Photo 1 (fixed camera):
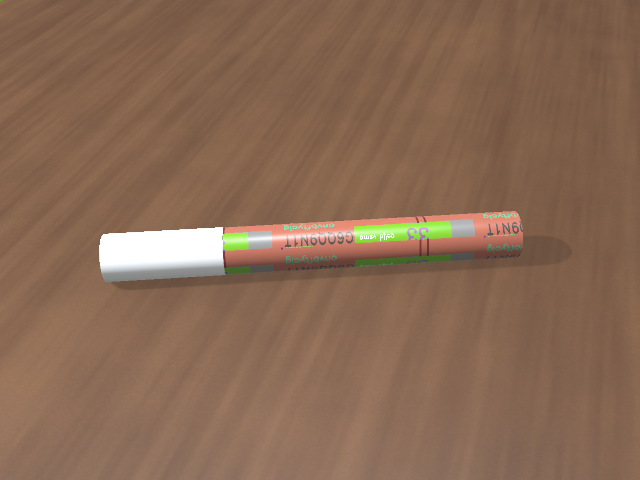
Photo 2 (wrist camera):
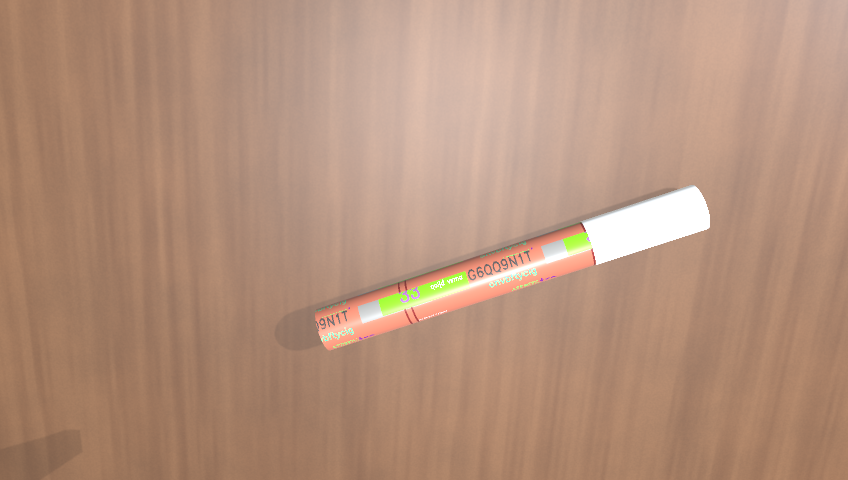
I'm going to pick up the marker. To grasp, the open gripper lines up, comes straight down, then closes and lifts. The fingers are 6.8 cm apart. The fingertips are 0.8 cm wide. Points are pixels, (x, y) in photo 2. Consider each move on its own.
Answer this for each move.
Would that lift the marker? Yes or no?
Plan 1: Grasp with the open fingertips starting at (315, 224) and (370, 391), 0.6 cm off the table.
Yes
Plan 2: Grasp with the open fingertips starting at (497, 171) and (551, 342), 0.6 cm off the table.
Yes
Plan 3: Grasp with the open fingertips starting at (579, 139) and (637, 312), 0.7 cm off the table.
Yes
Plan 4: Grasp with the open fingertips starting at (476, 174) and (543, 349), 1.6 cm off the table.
No
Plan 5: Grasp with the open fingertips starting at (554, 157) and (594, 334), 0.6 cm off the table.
Yes
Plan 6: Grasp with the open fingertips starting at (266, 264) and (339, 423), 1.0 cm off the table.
No
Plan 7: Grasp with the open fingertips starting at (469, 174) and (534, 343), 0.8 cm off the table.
Yes
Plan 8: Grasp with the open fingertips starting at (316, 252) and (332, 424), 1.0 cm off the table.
No
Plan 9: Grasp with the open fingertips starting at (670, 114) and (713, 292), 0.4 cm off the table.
Yes
